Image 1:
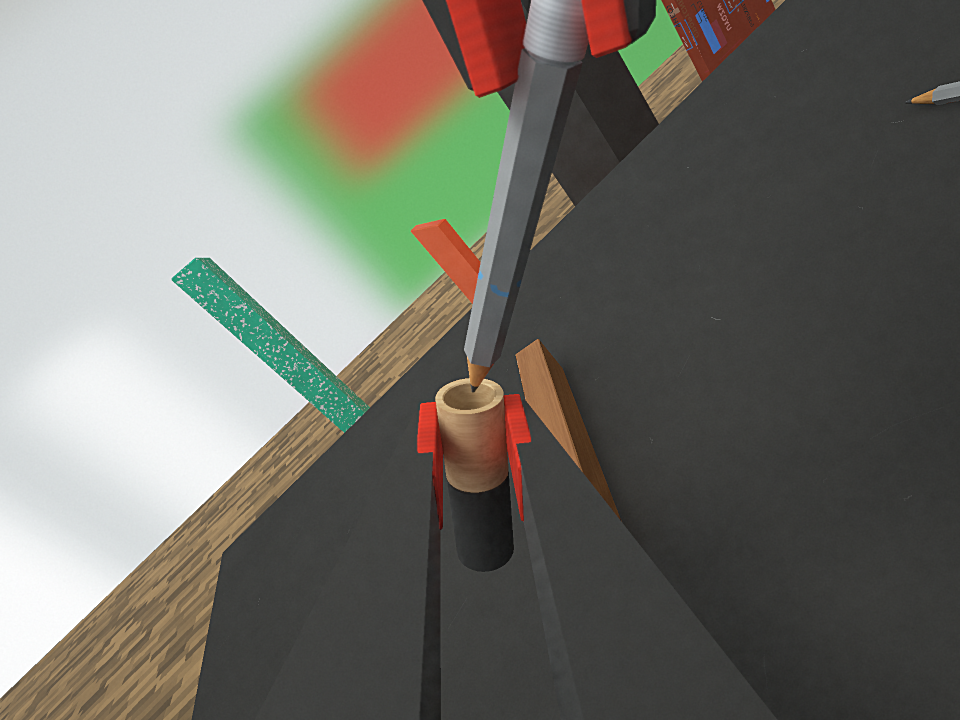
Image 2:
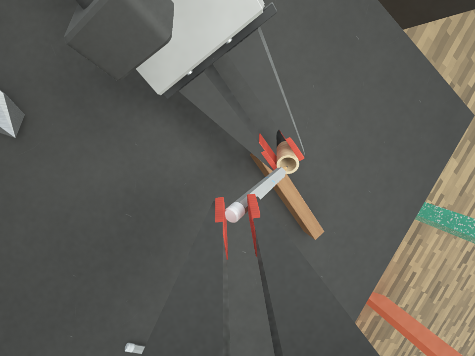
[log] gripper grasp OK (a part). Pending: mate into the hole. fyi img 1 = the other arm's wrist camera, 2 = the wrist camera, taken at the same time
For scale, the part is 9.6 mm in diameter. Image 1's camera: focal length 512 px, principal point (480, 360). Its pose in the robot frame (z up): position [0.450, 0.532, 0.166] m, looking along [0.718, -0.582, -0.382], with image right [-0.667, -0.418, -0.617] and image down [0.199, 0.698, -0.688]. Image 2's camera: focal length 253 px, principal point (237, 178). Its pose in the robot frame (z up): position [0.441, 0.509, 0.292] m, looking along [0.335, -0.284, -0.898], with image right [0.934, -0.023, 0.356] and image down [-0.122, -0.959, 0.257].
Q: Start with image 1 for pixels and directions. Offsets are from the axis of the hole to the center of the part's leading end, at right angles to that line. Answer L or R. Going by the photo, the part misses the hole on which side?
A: R
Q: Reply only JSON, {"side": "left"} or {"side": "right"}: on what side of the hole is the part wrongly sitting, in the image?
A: {"side": "right"}
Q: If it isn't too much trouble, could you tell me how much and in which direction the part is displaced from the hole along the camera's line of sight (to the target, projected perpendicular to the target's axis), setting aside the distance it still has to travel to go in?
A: 1 mm away from the camera
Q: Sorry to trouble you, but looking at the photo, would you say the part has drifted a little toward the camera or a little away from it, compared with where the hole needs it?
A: away
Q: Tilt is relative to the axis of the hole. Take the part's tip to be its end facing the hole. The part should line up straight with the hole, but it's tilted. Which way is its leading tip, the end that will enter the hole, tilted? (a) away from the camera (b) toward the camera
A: a
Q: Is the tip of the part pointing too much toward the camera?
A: No
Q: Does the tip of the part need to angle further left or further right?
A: Further right
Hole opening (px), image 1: (469, 395)
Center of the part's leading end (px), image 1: (473, 391)
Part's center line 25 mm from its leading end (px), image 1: (487, 330)
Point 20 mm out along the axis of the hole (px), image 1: (462, 330)
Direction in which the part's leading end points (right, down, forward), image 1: [-0.15, 0.64, 0.75]
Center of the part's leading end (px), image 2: (287, 166)
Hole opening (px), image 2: (287, 164)
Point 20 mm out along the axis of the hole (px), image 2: (288, 177)
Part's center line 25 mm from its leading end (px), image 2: (276, 175)
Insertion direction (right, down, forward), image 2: [0.12, -0.57, 0.81]
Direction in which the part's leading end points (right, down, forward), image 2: [0.49, -0.32, 0.81]
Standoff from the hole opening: 0 mm
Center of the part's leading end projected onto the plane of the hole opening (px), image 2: (287, 166)
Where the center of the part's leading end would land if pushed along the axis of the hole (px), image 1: (473, 392)
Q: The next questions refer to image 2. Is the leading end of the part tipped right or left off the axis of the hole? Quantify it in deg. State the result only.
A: 20 deg right
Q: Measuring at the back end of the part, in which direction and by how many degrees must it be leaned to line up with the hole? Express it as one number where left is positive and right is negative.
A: -20°
